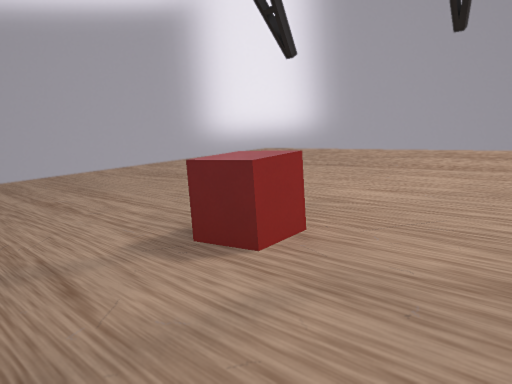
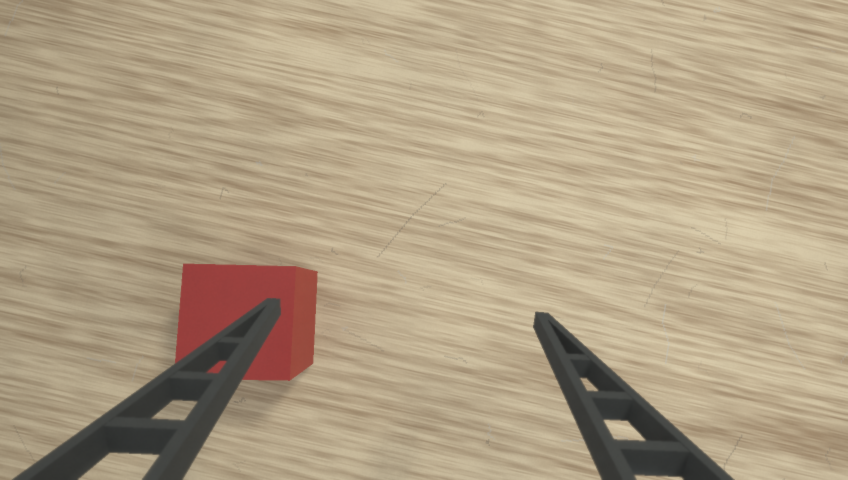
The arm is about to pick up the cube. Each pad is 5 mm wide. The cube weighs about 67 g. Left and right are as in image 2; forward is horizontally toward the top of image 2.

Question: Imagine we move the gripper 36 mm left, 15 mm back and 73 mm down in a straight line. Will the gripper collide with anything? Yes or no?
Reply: Yes
